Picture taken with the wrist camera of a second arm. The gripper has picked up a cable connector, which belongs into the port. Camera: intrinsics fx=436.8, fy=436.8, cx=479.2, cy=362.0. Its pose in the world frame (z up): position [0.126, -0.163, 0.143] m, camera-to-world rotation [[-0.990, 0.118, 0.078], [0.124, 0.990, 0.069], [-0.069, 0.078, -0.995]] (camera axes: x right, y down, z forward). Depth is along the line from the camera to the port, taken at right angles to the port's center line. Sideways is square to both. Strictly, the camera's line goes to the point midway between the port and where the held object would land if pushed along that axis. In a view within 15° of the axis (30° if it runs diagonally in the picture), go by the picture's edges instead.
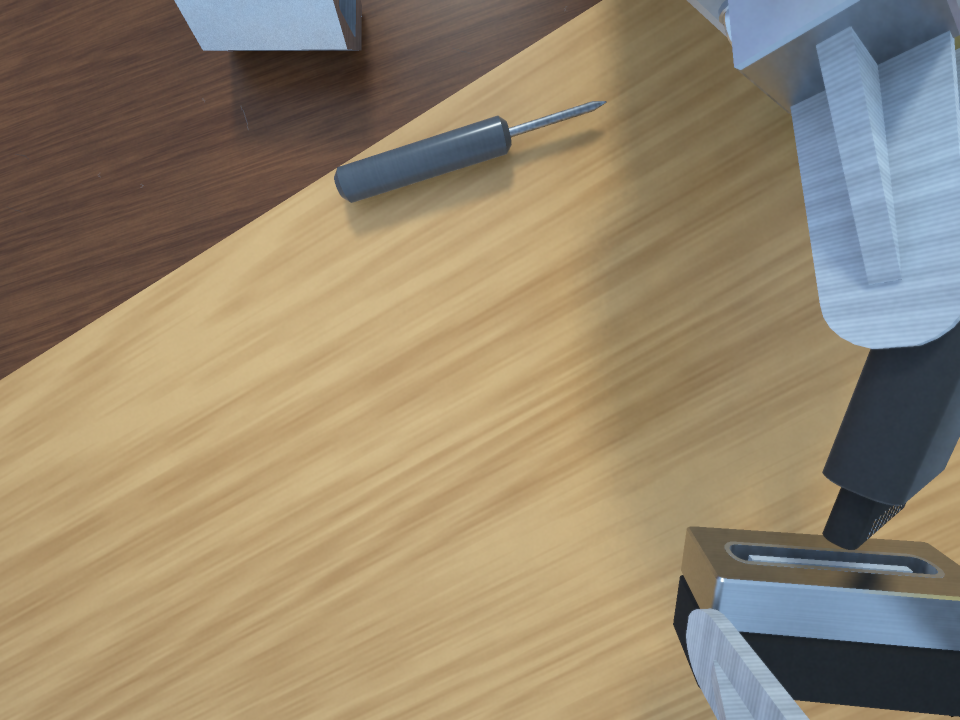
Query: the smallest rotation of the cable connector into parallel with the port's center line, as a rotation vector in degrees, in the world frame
[0, 1, 9]
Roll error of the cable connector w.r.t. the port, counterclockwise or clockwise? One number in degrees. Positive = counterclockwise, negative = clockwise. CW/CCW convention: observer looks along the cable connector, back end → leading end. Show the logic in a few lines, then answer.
Across its leading end, its midline runs from (851, 513) to (882, 527)
Matched to the port, that would run from (857, 513) to (876, 527)
So it's rolled about 41° counterclockwise
Answer: 41
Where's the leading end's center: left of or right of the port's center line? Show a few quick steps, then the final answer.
Leading end at (866, 520), port at (829, 558)
Gap along the axis ≈ 8.6 mm
Pushed straight in, it lands at (855, 565)
Its miss has a component of 26.4 px right
Scale that way ≈ 8.07 px/mm
Offset = 26.4 / 8.07 = 3.3 mm
Answer: right
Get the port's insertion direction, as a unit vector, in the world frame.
[0.15, 0.98, -0.16]
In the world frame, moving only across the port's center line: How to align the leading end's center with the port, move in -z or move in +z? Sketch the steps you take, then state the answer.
Move right ≈ -3.3 mm, along [-0.74, 0.21, 0.64]
Move away from the camera ≈ -1.0 mm, along [-0.66, -0.03, -0.76]
z: -3.3 × 0.64 + -1.0 × -0.76 = -1.4 mm
Answer: -z
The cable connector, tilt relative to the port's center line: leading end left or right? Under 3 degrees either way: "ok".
left
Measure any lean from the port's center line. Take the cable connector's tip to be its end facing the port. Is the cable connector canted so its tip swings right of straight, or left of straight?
Left
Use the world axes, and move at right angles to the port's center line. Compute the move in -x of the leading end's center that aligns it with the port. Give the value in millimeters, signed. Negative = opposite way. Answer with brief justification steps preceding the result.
Move right ≈ -3.3 mm, along [-0.74, 0.21, 0.64]
Move away from the camera ≈ -1.0 mm, along [-0.66, -0.03, -0.76]
x: -3.3 × -0.74 + -1.0 × -0.66 = 3.1 mm
Answer: -3.1
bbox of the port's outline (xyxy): [729, 545, 937, 574]
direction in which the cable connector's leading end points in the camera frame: [-0.16, 0.96, 0.24]
